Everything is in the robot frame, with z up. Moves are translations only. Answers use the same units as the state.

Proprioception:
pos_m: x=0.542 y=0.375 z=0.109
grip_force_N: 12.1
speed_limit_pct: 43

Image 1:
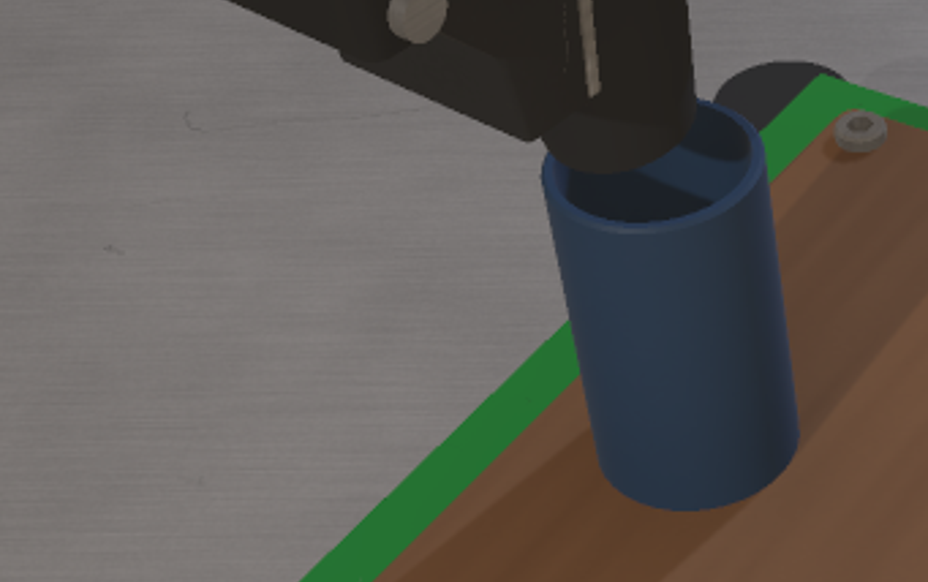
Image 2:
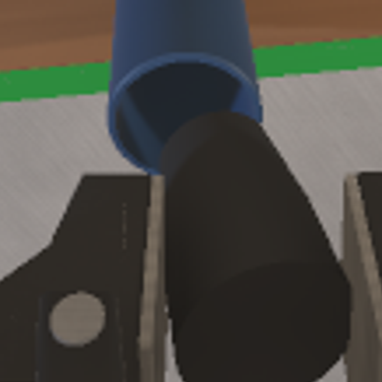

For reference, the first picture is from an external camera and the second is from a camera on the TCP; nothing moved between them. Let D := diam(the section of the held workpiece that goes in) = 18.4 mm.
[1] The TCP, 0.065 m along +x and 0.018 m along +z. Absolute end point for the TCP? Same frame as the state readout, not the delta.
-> x=0.607 y=0.375 z=0.127
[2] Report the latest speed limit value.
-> 43%
